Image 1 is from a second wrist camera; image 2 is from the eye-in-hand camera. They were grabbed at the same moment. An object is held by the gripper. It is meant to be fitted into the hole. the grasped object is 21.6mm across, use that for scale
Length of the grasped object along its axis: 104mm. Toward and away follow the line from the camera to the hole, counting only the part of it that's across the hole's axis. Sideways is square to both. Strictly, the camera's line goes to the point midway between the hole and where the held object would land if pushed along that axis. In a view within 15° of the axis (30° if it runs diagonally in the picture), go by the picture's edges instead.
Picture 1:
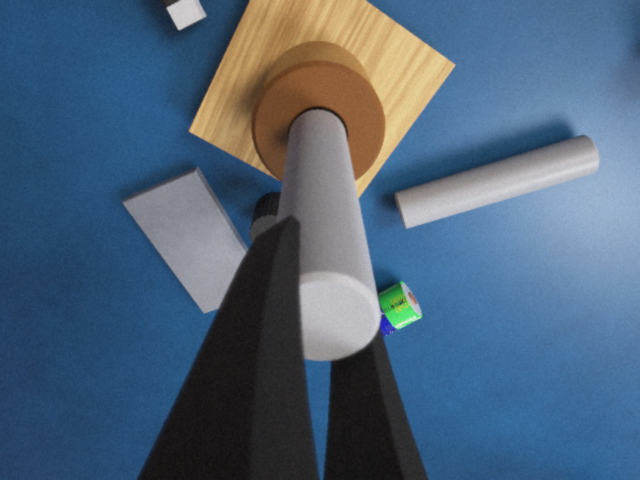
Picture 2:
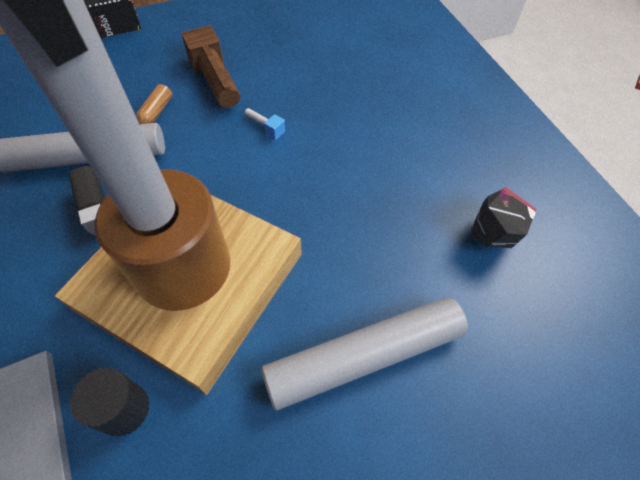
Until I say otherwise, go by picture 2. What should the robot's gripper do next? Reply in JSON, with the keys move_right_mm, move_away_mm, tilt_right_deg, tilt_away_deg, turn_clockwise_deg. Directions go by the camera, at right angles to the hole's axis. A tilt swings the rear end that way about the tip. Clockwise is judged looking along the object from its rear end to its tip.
{"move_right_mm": 0.0, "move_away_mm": -0.2, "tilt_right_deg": 0, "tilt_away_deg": 0, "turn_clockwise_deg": 0}
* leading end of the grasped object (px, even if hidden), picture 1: (317, 137)
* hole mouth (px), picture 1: (317, 136)
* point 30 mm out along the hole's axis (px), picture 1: (318, 166)
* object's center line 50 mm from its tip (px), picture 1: (318, 194)
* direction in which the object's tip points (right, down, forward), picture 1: [-0.01, -0.52, 0.85]
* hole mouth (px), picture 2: (152, 213)
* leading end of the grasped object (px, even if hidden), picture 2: (150, 211)
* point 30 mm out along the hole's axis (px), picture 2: (127, 168)
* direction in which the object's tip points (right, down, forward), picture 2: [0.00, 0.53, 0.85]
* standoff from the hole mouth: 1.5 mm
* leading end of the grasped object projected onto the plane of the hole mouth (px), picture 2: (151, 213)
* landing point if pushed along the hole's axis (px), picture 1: (317, 135)
